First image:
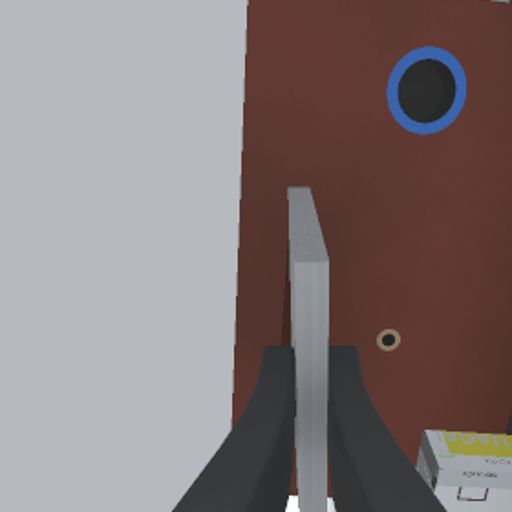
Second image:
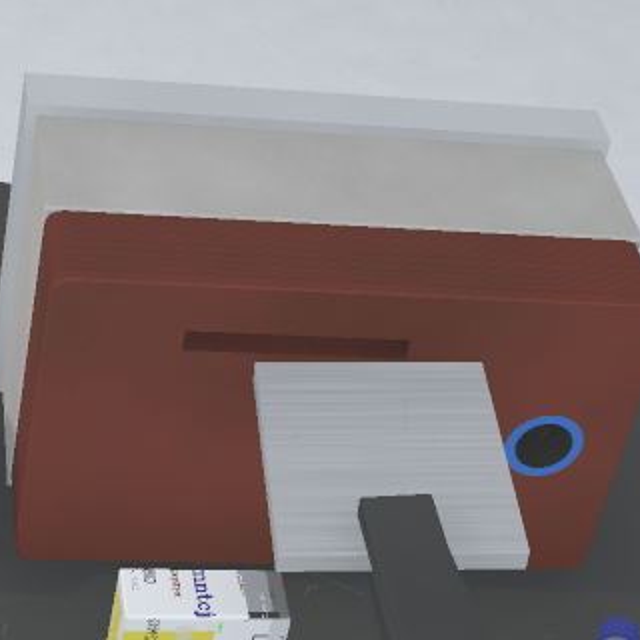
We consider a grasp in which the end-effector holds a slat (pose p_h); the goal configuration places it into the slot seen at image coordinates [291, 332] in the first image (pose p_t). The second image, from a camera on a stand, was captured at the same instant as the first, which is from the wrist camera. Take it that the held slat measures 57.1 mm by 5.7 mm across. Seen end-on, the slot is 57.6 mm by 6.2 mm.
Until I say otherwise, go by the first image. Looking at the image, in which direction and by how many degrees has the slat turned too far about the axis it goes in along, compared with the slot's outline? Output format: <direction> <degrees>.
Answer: counterclockwise 5

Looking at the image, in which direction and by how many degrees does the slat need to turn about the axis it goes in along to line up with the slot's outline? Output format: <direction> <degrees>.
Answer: clockwise 5

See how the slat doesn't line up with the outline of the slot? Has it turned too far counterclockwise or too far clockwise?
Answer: counterclockwise

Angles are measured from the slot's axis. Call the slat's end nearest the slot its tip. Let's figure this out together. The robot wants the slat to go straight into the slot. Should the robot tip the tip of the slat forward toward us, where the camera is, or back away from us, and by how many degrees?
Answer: Back away from us, 3 degrees.

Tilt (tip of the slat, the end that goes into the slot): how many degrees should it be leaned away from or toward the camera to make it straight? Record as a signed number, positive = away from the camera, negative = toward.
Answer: 3°

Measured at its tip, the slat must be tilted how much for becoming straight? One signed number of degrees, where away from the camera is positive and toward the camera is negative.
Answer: +3°

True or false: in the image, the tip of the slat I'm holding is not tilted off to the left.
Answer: False

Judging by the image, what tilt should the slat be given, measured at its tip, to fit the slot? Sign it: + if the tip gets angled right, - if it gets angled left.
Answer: 2°

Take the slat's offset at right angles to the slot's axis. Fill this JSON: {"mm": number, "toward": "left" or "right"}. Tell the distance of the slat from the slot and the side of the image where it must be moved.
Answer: {"mm": 2.3, "toward": "left"}

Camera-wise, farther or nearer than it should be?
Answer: Nearer

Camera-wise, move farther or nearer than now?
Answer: Farther
